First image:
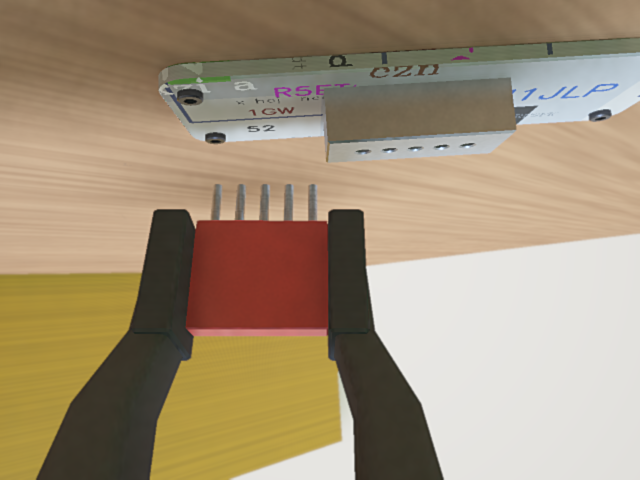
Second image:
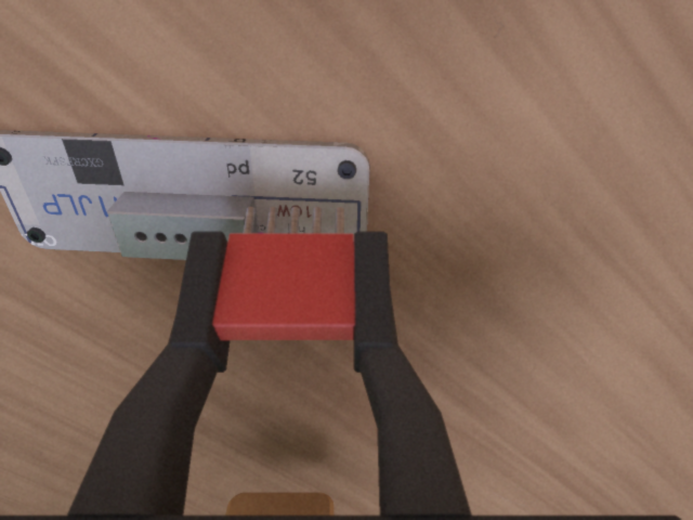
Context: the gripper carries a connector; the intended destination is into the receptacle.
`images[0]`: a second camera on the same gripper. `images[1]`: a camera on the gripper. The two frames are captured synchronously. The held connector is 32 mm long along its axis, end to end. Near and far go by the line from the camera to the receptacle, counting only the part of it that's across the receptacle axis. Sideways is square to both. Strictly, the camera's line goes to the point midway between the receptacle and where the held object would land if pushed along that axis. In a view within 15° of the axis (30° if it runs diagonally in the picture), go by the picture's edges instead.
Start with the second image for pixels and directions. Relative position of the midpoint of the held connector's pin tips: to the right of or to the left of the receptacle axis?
right
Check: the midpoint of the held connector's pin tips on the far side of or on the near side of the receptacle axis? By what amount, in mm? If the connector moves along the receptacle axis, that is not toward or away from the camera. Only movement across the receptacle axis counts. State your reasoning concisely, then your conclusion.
The second image: leading end at (295, 209), receptacle at (180, 238)
The first image: leading end at (265, 186), receptacle at (415, 148)
Let g be the gap along the axis, d the offset away from the second image's camera, and s the offset to the right in the second image
s ≈ 21.7 mm
In the second image it looks -18.4 mm out along the axis: 0.65 g + 0.75 d - 0.1 s = -18.4
In the first image it looks 4.2 mm out along the axis: 0.96 g - 0.21 d - 0.17 s = 4.2
Solving: g = 2.9 mm, d = -24.2 mm
So: near side, 24.2 mm
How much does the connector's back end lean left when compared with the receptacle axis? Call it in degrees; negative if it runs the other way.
-11
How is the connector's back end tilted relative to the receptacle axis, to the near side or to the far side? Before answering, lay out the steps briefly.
Leading end at (295, 209)
30 mm back along its center line: (285, 325)
If it were straight, that would be at (271, 295)
The difference has a component of 27.0 px to the far side
At about 3.97 px/mm, that's 27.0 / 3.97 = 6.8 mm
Its back end leans asin(6.8 / 30) = 13° that way, so its leading end points to the near side
So: far side
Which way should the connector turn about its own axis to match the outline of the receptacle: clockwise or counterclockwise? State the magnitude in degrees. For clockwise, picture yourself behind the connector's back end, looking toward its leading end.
0°
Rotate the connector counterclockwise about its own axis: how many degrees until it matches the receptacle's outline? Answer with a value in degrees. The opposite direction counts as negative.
0
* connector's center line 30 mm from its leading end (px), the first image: (259, 324)
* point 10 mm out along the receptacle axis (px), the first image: (419, 199)
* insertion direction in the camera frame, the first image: [-0.06, -0.99, 0.11]
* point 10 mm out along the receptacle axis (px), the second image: (166, 262)
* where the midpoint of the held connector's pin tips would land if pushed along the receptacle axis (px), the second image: (297, 203)
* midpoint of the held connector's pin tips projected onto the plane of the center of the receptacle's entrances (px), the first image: (264, 172)
